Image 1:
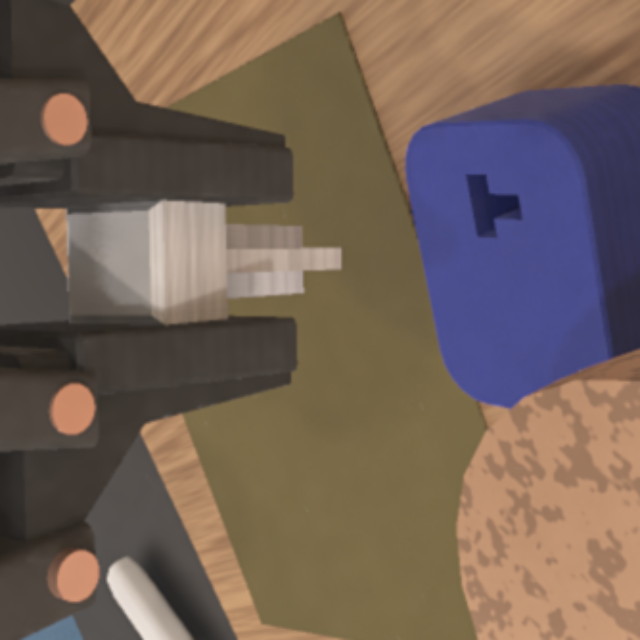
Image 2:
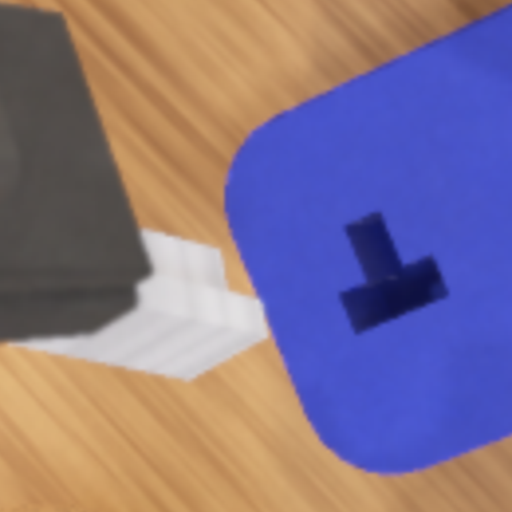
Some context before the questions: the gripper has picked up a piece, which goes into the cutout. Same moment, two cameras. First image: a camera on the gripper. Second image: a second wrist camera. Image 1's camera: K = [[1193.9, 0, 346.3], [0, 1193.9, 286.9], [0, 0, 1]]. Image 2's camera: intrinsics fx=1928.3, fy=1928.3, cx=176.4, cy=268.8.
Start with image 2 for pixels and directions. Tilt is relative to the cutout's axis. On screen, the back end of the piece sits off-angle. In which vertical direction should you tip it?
Down

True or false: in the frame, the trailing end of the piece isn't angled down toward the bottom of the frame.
True

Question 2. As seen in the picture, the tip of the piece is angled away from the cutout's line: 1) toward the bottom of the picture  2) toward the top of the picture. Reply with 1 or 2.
1

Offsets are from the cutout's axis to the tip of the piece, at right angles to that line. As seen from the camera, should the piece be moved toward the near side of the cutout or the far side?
near

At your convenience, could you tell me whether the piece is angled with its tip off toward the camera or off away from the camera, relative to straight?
Toward
